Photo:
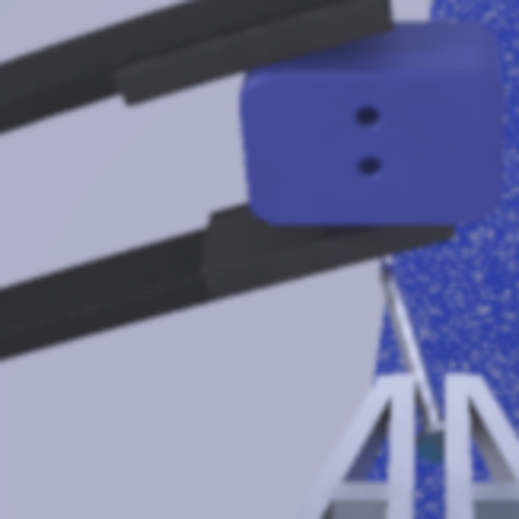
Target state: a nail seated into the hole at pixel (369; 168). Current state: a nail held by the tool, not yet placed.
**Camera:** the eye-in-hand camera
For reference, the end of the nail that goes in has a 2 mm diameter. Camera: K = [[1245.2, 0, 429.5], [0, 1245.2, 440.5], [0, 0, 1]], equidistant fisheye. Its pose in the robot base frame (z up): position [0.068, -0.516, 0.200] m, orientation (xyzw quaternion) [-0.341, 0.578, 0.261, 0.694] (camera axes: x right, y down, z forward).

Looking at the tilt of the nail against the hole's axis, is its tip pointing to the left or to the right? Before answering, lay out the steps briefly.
Tip at [382, 258]
30 mm back along its center line: [438, 440]
If it were straight, that would be at [373, 443]
The difference has a component of 64.7 px to the right
At about 10.45 px/mm, that's 64.7 / 10.45 = 6.2 mm
Its back end leans asin(6.2 / 30) = 12° that way, so its tip points to the left
=> left
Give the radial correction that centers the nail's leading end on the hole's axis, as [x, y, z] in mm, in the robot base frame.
[-0.8, 2.6, 2.2]
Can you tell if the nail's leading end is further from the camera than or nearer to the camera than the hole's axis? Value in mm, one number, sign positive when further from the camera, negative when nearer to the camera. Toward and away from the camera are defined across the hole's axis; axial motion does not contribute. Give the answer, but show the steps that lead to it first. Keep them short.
Tip at [382, 258], hole at [369, 168]
Gap along the axis ≈ 23.7 mm
Pushed straight in, it lands at [387, 151]
Its miss has a component of 18.0 px nearer to the camera
Scale that way ≈ 6.55 px/mm
Offset = 18.0 / 6.55 = 2.7 mm
=> -2.7
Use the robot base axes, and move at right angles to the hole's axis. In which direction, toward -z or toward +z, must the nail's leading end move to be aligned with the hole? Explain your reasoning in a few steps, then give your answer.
Move to the right ≈ -2.2 mm, along [0.19, 0.05, -0.98]
Move further from the camera ≈ 2.7 mm, along [-0.12, 0.99, 0.02]
z: -2.2 × -0.98 + 2.7 × 0.02 = 2.2 mm
=> +z
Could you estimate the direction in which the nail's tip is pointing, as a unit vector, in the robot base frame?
[0.91, 0.11, 0.39]
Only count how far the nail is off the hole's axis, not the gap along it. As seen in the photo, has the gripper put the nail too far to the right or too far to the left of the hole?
It has put it too far to the right.
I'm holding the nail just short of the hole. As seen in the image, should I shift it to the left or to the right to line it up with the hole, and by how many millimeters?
To the left, 2.2 mm
